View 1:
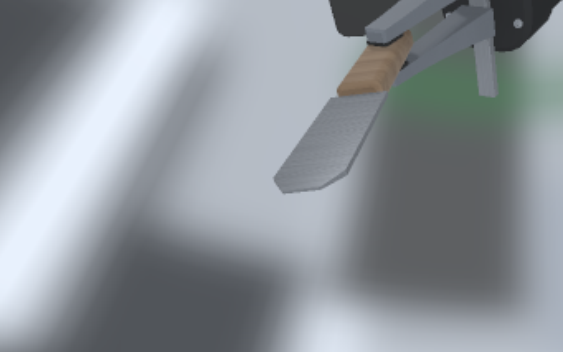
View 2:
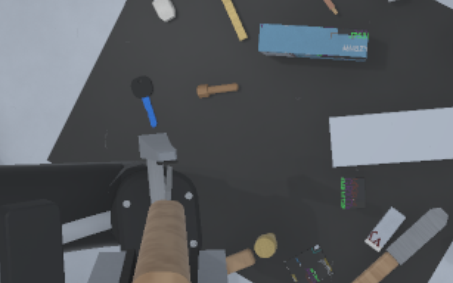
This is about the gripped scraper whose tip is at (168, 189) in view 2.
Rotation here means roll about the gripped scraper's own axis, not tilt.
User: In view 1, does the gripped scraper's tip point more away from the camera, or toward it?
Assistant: toward
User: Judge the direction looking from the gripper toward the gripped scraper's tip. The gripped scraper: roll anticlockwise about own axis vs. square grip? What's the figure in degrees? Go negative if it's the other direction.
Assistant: -4.3
